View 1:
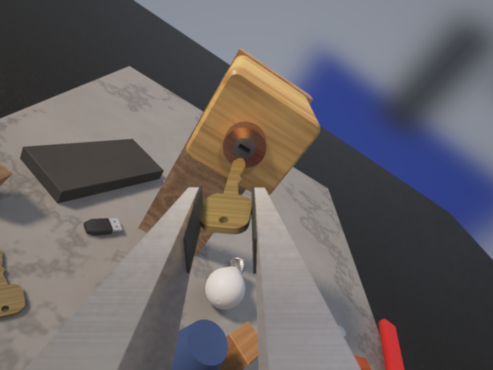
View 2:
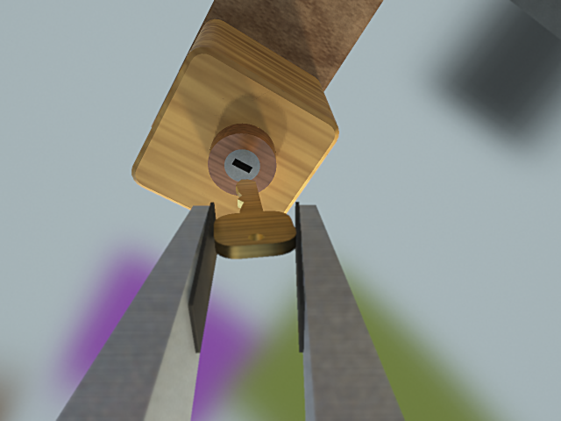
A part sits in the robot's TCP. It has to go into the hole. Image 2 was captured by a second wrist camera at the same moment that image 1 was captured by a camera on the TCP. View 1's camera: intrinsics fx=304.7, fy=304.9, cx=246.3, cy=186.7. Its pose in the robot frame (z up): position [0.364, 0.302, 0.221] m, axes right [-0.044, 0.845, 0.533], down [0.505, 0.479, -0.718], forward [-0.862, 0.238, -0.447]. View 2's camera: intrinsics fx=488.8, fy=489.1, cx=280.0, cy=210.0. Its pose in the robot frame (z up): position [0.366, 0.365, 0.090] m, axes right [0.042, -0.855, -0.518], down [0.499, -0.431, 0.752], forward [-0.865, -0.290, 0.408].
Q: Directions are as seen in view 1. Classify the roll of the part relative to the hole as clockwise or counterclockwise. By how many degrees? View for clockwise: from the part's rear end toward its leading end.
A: counterclockwise, 32°

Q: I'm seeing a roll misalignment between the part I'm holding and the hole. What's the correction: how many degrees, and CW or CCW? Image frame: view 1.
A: 32° CW

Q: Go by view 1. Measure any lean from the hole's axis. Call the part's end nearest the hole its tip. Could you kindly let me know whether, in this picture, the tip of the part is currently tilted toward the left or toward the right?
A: The tip is tilted toward the right.

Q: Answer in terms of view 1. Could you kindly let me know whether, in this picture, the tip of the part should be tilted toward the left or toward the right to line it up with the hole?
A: The tip should be tilted toward the left.

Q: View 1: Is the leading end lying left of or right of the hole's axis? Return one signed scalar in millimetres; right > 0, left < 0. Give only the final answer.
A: -1.1

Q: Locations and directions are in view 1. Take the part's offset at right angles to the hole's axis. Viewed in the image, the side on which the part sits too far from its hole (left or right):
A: Left

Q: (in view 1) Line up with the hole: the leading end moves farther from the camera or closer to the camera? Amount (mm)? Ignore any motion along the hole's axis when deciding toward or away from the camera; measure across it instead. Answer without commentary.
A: closer, 0.6 mm

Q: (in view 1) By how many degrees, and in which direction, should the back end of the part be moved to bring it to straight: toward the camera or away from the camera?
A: 8°, toward the camera

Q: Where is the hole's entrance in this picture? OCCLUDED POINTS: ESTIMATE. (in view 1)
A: [244, 148]

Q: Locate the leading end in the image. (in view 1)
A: [240, 160]

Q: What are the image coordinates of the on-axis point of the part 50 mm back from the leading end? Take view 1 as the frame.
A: [222, 227]

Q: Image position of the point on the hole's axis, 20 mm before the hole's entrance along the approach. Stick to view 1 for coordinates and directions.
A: [242, 163]

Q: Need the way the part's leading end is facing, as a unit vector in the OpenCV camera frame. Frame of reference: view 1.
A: [0.13, -0.61, 0.78]

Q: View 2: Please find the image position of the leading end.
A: [244, 182]

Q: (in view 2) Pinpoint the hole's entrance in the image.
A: [242, 165]

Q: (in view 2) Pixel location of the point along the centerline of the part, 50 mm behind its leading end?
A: [257, 247]

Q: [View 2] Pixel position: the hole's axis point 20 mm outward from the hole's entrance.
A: [240, 191]

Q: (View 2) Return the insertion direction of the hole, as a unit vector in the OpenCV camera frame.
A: [-0.04, -0.50, 0.87]

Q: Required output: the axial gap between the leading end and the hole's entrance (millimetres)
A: 14.9 mm

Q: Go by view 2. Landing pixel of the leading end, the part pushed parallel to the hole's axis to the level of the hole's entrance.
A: [245, 164]

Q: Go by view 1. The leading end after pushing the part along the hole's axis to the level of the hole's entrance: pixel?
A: [242, 149]

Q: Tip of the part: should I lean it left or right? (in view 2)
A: Right.

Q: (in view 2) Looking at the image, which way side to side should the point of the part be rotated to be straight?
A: Right

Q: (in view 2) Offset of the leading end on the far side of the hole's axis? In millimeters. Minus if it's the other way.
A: -0.6
